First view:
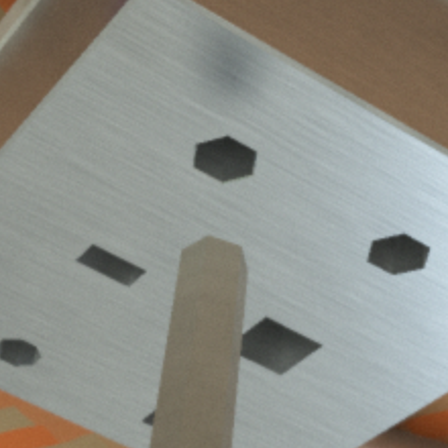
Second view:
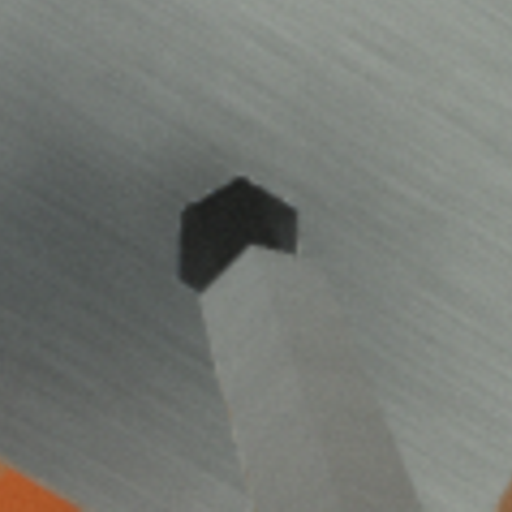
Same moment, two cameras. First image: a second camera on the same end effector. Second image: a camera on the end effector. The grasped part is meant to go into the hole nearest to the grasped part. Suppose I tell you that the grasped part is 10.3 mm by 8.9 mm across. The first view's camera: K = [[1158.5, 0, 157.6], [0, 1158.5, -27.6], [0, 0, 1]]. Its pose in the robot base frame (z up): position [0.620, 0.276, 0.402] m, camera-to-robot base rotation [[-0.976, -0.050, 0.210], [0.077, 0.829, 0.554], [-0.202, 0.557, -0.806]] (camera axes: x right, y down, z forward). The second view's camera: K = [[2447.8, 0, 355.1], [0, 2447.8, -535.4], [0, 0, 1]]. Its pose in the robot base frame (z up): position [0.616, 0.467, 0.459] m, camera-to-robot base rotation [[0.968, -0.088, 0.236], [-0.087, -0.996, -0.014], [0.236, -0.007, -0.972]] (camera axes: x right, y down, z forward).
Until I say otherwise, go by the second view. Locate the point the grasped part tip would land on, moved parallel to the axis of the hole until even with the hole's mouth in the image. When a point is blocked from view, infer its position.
x=239, y=244
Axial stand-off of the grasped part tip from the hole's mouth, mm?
19.8 mm
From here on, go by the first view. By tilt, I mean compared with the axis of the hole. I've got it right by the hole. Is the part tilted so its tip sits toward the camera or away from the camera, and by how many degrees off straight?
Tip away from the camera, 7°
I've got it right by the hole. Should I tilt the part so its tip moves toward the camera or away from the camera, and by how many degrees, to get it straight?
Tip toward the camera, 7°
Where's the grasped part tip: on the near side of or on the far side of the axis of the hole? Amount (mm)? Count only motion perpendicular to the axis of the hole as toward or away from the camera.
Far side, 0.1 mm
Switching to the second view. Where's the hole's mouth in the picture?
x=238, y=245
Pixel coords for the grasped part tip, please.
x=267, y=313
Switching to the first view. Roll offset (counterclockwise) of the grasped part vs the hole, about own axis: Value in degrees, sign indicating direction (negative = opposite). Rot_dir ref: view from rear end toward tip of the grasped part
16
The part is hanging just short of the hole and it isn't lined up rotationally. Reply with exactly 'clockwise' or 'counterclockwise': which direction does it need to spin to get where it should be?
clockwise
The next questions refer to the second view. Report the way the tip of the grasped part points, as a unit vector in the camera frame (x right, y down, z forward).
[-0.17, -0.05, 0.98]
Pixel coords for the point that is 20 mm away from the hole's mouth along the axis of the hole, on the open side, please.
x=267, y=315
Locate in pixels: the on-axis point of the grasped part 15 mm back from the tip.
x=298, y=403
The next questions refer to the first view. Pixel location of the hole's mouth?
x=224, y=160
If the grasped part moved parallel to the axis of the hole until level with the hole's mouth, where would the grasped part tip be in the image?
x=224, y=160
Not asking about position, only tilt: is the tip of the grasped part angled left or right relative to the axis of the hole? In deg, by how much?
Right, 1°
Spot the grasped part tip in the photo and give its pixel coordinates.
x=214, y=261
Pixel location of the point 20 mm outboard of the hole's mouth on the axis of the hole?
x=215, y=261
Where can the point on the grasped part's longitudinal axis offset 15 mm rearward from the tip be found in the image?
x=204, y=341
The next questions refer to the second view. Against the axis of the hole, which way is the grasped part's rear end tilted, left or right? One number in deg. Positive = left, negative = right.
-1
